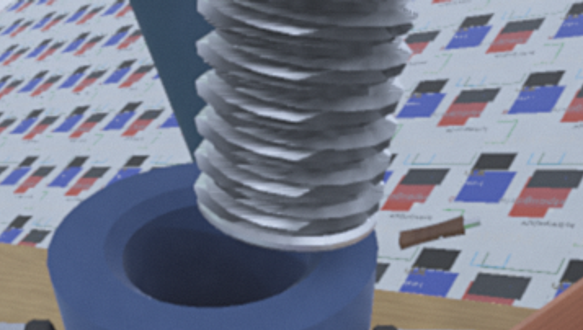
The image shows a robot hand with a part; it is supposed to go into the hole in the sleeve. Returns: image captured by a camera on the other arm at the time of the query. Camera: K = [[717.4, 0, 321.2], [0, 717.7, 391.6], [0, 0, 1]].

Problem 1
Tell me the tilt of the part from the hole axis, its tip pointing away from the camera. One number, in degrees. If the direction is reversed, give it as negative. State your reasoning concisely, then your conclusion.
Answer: If it were straight, the part would be seen about 59° from end-on
It's seen about 64° from end-on
Its rear end leans 64 - 59 = 5° further from the camera, so its tip points nearer to the camera
Final answer: -5
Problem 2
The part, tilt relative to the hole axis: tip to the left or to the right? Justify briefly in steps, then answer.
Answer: Tip at (288, 209)
10 mm back along its center line: (300, 89)
If it were straight, that would be at (287, 93)
The difference has a component of 13.3 px to the right
At about 13.11 px/mm, that's 13.3 / 13.11 = 1.0 mm
Its rear end leans asin(1.0 / 10) = 6° that way, so its tip points to the left
Final answer: Left
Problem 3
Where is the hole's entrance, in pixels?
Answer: (216, 239)
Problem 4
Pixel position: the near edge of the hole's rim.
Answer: (215, 297)
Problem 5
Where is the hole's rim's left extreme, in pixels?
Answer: (120, 241)
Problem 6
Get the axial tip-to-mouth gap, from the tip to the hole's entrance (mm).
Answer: 2.9 mm
